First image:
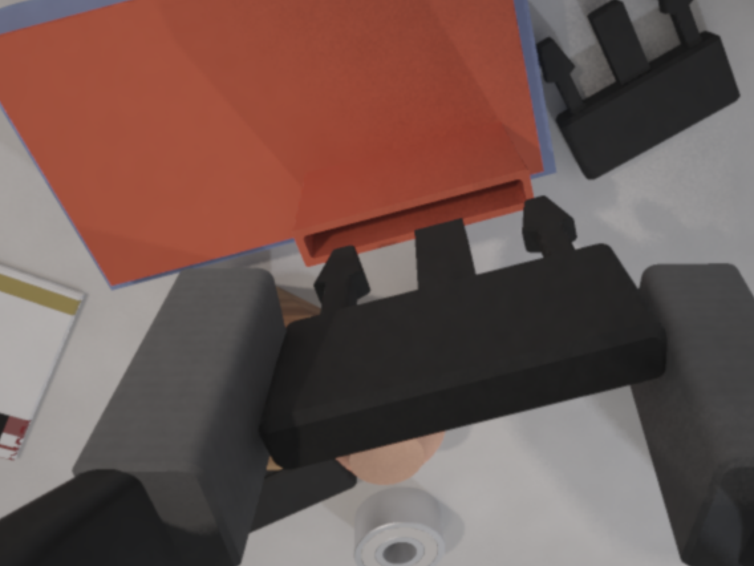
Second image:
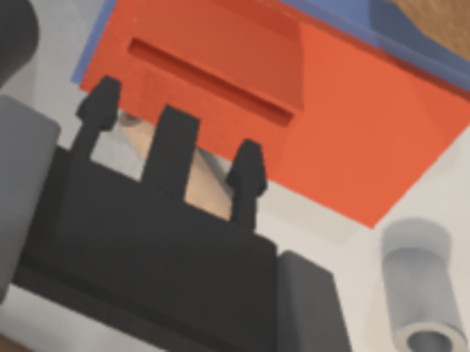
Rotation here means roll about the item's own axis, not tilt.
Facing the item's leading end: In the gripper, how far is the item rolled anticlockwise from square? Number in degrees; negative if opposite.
-13
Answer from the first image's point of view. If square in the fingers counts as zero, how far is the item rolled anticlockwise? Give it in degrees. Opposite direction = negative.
13
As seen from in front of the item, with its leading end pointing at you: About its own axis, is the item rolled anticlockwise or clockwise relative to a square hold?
Clockwise
